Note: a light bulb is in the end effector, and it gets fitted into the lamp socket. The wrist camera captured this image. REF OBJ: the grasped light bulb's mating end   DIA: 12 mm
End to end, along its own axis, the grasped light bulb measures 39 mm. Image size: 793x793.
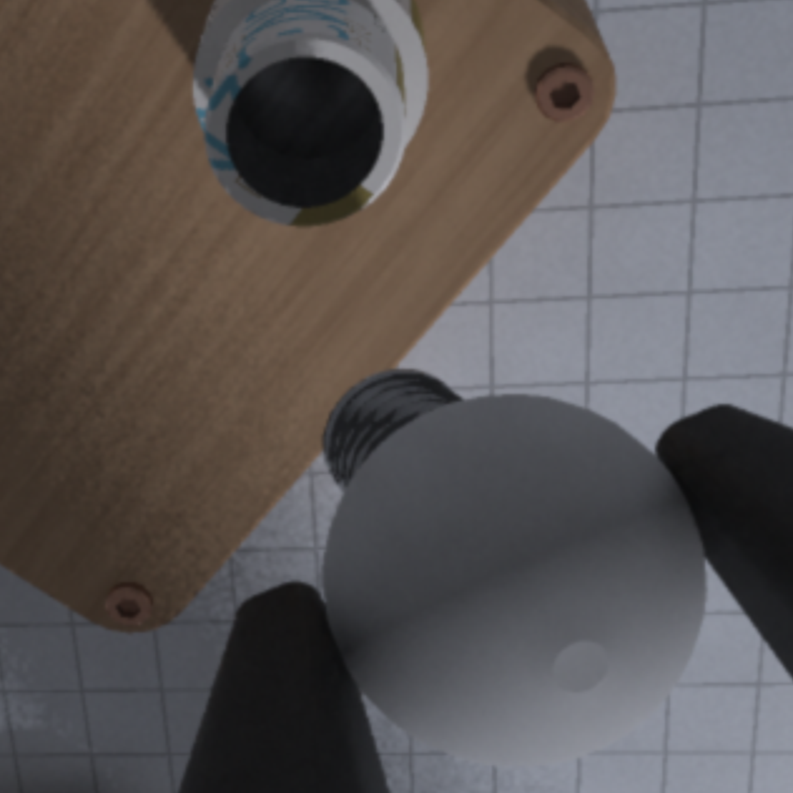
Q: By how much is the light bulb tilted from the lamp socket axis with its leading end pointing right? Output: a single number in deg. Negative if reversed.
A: -15.5
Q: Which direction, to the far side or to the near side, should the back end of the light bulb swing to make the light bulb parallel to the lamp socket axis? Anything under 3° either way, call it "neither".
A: Far side
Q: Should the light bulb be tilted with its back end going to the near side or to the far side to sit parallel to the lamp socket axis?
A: Far side
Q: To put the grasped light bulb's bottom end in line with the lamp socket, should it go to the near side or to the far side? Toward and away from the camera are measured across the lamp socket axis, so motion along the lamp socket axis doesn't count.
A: Near side
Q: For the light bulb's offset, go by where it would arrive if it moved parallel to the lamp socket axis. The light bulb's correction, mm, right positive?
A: -7.6 mm
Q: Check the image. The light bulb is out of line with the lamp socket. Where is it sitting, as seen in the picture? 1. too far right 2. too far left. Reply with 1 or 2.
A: 1
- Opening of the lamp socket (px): (304, 133)
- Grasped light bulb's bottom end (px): (393, 435)
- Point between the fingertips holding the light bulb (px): (498, 556)
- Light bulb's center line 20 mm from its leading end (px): (476, 538)
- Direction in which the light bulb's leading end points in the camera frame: [-0.12, -0.37, 0.92]
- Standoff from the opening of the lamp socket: 10.8 mm
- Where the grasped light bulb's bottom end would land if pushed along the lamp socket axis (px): (391, 375)
